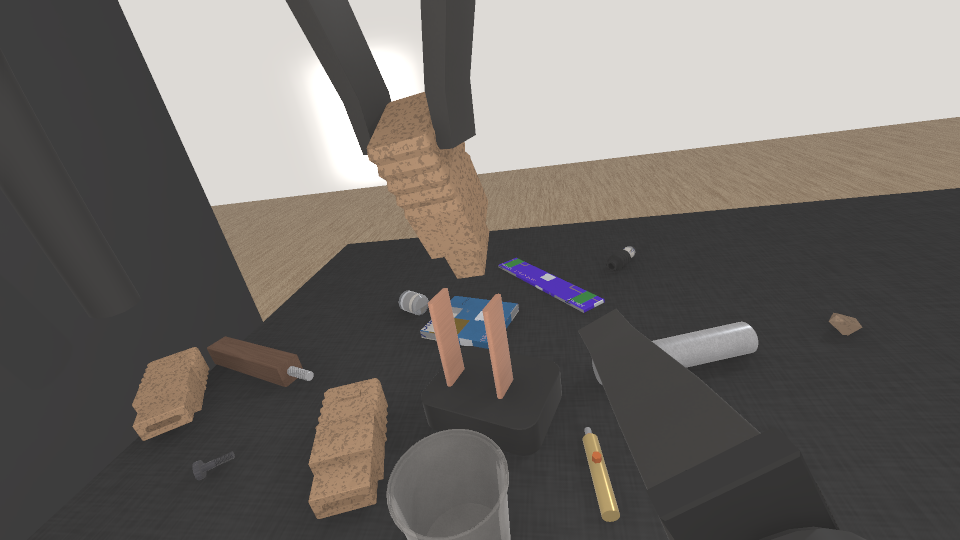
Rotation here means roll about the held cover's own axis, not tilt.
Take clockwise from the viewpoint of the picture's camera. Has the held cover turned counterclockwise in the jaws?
yes
